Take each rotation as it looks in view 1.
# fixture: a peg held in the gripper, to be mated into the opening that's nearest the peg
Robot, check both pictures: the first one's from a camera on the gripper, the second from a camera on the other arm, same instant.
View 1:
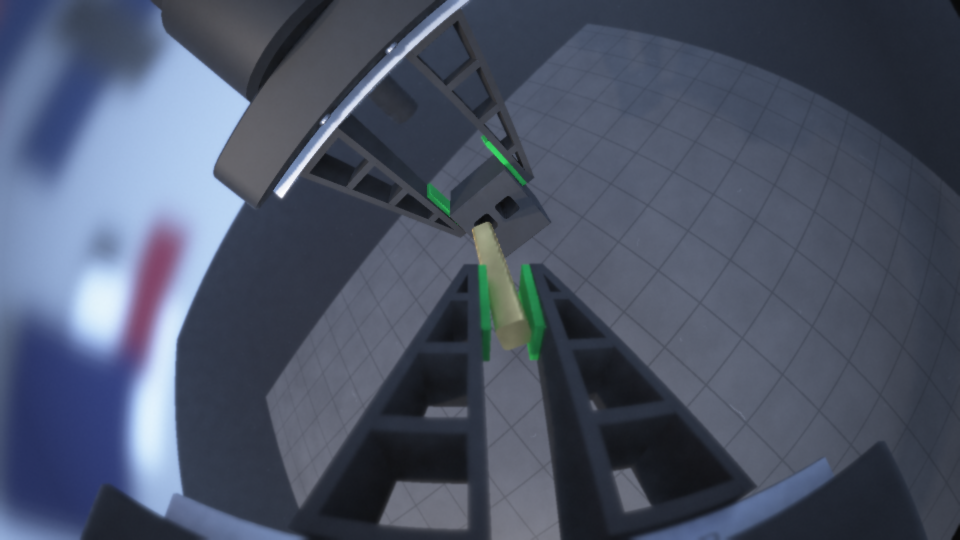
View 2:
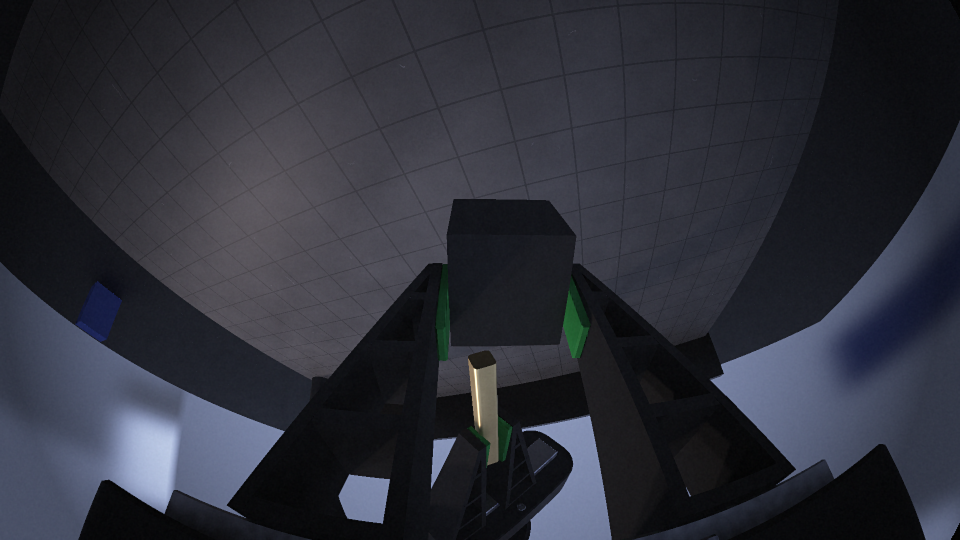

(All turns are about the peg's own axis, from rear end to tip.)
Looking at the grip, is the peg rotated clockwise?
no
